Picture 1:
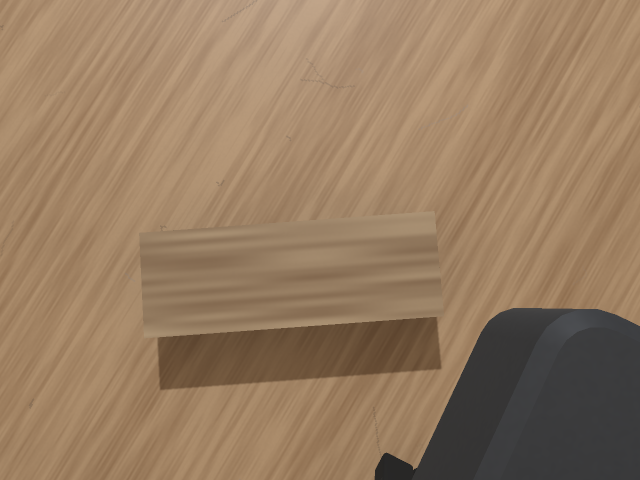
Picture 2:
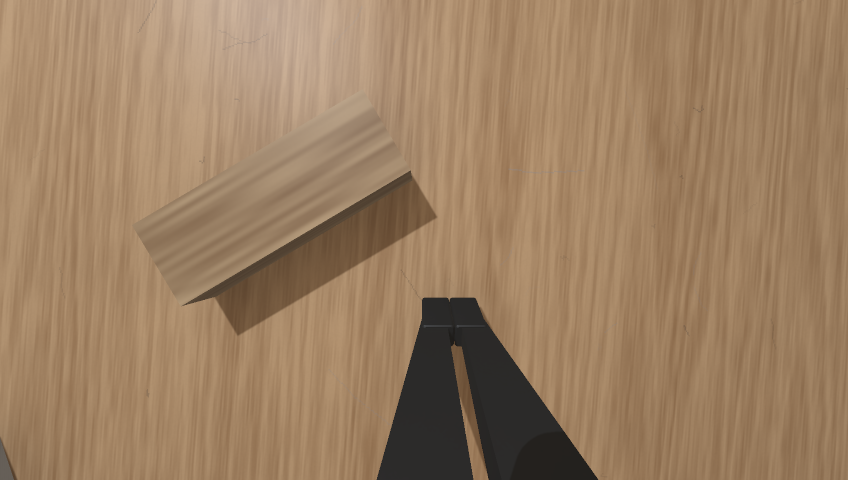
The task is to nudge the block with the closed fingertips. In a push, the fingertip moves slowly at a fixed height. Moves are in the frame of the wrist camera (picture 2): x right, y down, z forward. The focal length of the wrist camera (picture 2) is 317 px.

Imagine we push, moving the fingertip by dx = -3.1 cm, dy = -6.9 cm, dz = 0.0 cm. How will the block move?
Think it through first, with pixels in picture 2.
The push goes from (448, 306) to (363, 113).
In picture 2, it goes mostly up.
The center of mass is at (283, 200). Projected to the push's height, it's at (289, 202).
The push's line passes right of the center of mass.
Pushing up, right of the center of mass, turns it counterclockwise.
Answer: It slides, and turns counterclockwise by about 35° (seen from above).
